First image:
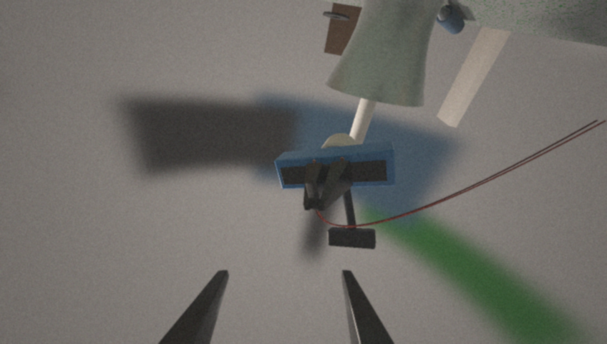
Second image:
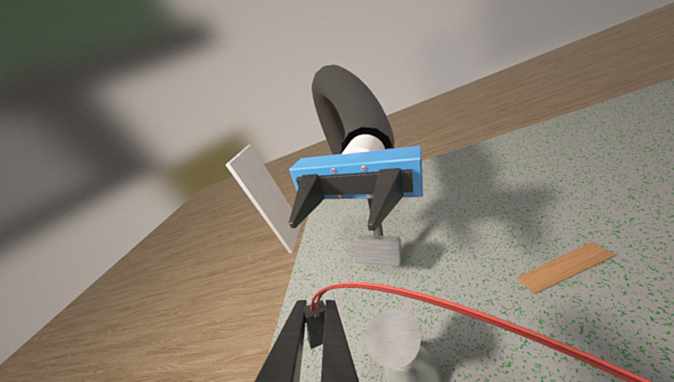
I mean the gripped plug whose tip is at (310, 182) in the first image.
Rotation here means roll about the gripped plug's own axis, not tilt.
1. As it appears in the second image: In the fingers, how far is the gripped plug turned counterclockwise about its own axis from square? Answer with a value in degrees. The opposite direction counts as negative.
+24.1
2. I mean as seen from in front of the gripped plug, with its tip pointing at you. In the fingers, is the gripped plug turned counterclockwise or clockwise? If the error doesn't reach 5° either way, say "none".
Clockwise
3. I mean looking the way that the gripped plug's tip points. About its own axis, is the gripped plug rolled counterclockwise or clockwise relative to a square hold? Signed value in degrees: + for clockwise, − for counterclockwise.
-24.1
